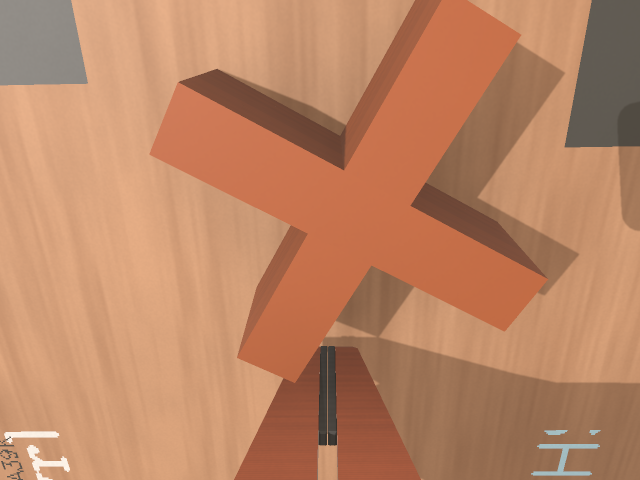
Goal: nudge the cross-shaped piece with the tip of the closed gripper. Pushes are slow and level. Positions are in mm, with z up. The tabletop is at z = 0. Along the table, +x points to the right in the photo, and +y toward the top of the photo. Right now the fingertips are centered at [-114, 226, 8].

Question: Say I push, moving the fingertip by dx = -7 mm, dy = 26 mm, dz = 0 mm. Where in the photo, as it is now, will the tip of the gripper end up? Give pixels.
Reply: [303, 269]

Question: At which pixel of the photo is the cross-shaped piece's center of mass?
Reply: [354, 194]

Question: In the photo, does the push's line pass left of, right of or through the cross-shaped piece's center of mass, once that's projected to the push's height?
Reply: Left of it

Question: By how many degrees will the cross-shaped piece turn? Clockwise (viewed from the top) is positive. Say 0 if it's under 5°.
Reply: 15

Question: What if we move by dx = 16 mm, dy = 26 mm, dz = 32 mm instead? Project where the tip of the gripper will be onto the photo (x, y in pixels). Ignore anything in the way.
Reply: [407, 344]

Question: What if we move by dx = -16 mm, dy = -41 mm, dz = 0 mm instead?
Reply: [276, 456]

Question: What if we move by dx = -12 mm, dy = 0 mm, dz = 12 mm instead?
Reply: [281, 380]
